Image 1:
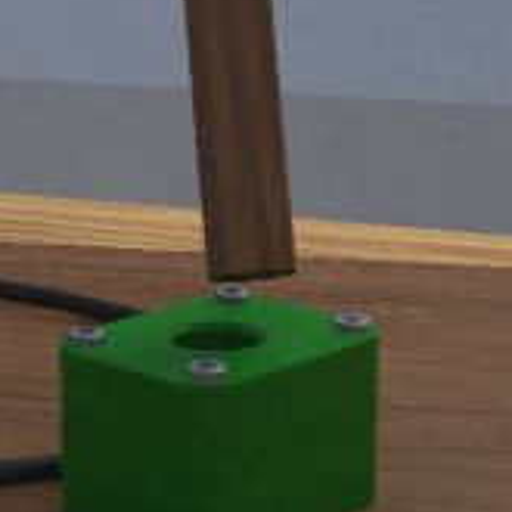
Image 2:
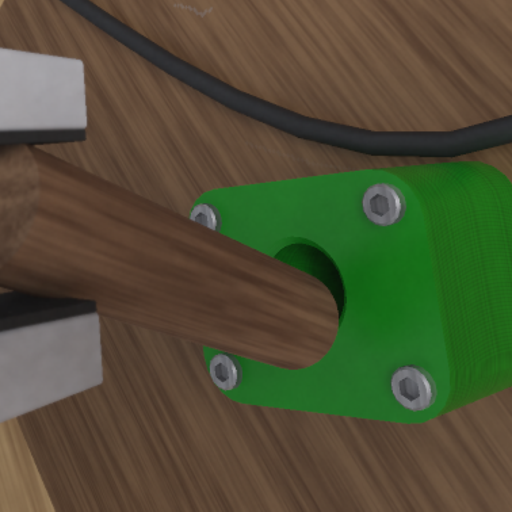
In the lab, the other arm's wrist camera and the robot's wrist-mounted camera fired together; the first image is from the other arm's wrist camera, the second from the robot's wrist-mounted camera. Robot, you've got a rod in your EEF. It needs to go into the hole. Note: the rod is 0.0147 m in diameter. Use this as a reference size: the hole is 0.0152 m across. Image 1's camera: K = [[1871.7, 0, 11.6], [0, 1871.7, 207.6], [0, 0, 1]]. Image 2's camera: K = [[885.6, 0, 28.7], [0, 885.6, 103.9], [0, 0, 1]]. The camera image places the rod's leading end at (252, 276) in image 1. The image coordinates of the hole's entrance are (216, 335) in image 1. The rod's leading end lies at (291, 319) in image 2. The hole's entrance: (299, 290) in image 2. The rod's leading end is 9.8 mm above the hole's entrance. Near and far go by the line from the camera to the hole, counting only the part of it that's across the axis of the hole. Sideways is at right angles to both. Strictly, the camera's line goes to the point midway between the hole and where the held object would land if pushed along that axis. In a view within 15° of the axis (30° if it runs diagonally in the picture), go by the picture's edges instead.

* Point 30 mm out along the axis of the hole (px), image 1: (216, 158)
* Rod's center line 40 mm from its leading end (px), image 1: (231, 41)
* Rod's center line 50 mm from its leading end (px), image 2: (92, 244)
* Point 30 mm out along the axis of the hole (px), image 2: (169, 317)
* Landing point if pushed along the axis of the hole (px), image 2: (330, 310)
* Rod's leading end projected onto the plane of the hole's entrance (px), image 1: (251, 332)
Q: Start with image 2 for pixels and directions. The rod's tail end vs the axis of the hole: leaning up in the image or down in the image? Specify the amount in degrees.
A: Up, 15°
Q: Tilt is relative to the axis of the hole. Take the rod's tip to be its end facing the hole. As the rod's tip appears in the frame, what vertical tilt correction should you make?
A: Tip tilted up
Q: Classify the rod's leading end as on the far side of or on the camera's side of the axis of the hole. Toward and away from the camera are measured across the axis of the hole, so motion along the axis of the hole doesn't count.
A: Camera's side
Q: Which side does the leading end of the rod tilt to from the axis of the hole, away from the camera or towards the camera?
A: Away
